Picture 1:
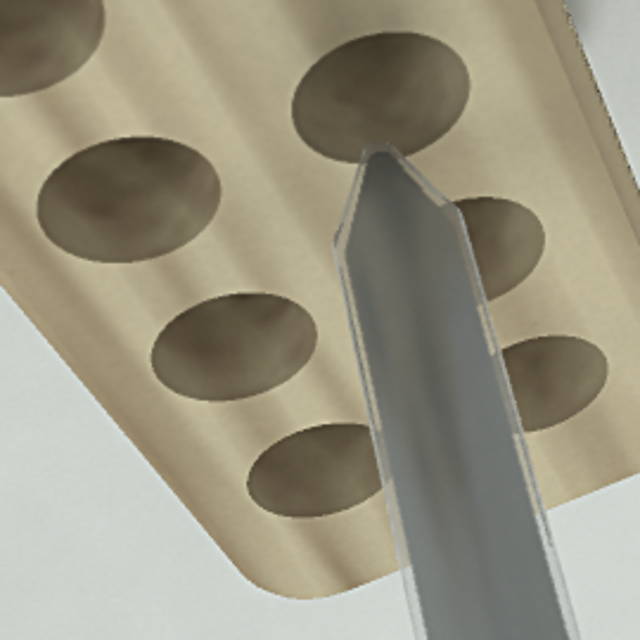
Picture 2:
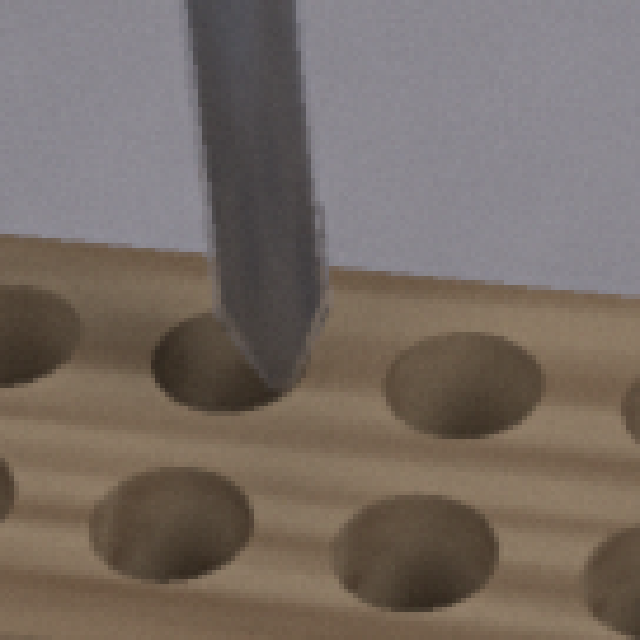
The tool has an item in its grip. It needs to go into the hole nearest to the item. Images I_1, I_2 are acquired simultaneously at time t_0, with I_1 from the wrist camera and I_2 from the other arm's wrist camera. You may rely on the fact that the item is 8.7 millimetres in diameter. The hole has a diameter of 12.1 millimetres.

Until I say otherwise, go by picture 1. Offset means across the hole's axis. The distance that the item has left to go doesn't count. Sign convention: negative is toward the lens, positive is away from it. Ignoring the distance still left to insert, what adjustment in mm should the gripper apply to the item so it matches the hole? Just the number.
-4.7
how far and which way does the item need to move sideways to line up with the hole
1.2 mm right
